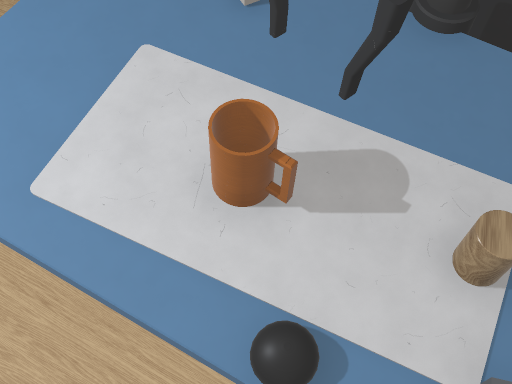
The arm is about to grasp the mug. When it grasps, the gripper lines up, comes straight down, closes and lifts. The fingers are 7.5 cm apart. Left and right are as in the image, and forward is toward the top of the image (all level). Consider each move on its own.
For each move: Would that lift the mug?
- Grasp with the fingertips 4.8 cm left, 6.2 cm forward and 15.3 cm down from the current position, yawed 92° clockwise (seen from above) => No.
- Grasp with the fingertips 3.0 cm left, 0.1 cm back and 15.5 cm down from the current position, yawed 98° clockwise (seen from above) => Yes.
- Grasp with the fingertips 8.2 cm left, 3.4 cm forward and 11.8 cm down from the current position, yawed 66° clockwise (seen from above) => No.
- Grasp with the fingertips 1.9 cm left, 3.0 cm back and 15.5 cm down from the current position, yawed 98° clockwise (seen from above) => No.
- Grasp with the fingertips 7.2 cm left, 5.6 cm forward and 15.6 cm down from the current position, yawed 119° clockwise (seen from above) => No.
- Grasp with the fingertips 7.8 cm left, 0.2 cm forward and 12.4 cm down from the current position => No.
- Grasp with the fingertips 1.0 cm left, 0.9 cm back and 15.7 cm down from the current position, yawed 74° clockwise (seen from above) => Yes.
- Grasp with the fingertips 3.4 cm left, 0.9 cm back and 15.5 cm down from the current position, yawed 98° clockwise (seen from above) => Yes.
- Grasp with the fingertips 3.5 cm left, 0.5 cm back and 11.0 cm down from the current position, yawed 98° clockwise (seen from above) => No.
